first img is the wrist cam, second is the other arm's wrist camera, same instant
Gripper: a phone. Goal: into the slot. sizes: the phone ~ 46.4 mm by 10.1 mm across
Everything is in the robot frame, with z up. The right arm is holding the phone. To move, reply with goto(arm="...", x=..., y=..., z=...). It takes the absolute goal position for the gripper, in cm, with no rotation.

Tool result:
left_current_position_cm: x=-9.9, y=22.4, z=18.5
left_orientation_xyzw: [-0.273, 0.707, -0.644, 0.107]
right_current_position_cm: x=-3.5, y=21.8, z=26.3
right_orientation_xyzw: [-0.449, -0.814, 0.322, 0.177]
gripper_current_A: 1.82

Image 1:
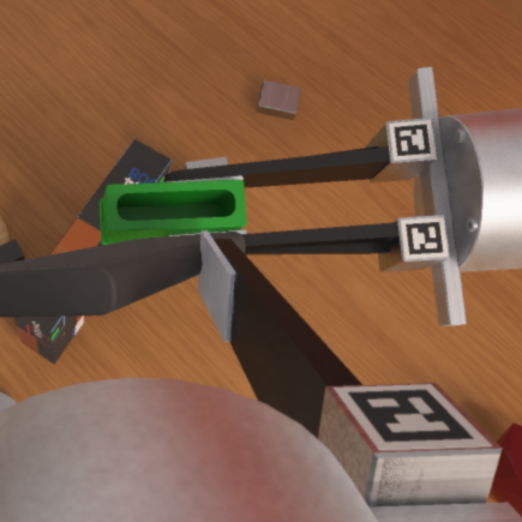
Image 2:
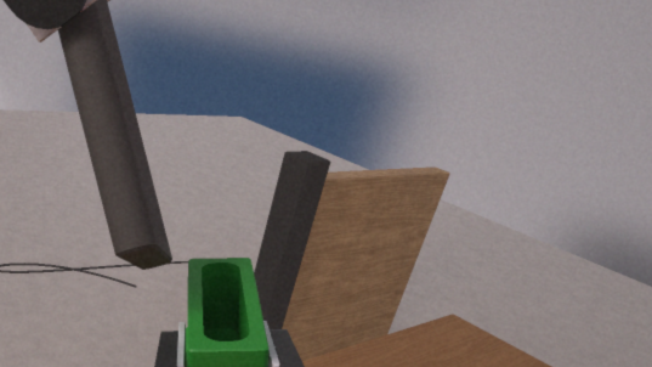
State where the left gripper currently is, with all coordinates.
x=-9.9, y=22.4, z=18.5
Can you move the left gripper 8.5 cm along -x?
goto(arm="left", x=-18.4, y=22.4, z=18.5)
